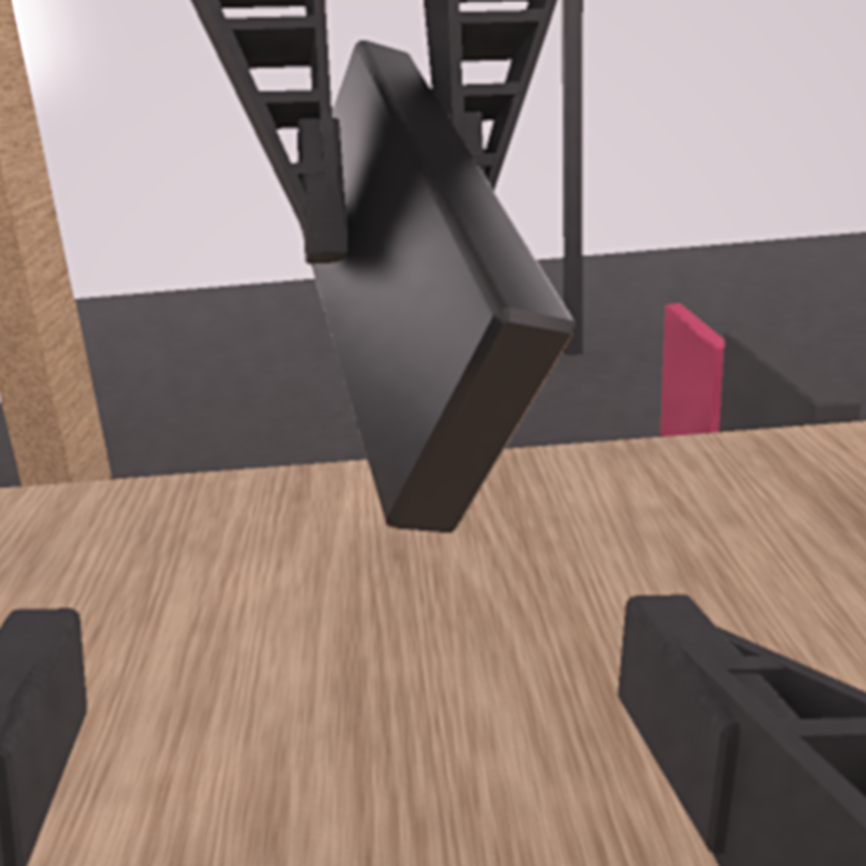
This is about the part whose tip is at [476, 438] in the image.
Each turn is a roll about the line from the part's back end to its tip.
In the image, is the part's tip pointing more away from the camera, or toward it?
toward
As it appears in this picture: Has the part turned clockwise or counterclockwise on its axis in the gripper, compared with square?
clockwise
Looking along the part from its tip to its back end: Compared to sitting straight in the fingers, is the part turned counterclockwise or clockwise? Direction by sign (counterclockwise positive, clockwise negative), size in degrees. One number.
-19
